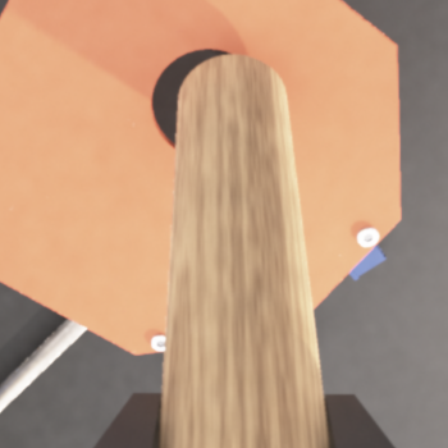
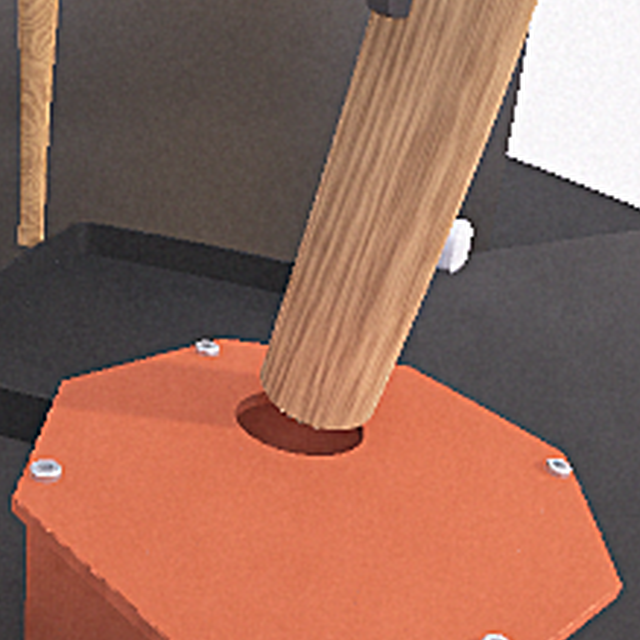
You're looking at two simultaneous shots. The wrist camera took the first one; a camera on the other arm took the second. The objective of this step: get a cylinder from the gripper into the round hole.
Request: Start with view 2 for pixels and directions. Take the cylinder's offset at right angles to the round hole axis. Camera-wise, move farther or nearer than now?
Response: Nearer
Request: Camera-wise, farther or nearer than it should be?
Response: Farther
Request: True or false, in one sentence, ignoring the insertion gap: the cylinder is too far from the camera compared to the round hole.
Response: True, it is too far from the camera.
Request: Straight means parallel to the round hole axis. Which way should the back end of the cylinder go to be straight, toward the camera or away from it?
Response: Away from the camera, by 12°.
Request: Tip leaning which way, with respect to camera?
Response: Away from the camera.
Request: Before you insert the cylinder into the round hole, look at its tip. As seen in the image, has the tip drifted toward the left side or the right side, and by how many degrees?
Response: The left side, 8 degrees
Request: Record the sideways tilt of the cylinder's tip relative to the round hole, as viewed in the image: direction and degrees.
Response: Left, 8°
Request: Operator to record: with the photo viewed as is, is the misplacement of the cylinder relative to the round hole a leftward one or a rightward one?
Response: Rightward
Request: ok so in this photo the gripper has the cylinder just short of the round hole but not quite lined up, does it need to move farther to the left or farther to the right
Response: farther to the left
